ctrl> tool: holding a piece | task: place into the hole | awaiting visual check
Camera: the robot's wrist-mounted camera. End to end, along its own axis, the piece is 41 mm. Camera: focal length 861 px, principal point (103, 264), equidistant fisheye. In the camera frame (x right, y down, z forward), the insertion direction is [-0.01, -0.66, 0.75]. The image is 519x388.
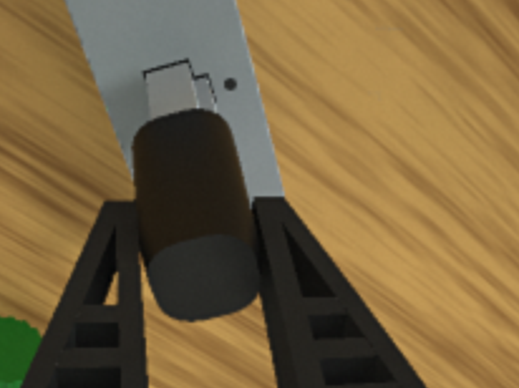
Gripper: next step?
It's lined up and straight, so push it straight in.
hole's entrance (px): (176, 98)
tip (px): (176, 98)
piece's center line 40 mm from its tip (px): (203, 272)
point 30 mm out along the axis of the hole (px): (194, 218)

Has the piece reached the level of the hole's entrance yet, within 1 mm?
yes
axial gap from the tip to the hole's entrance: 0 mm
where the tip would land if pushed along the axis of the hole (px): (176, 98)
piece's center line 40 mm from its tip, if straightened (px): (202, 272)
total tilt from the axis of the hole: 0°
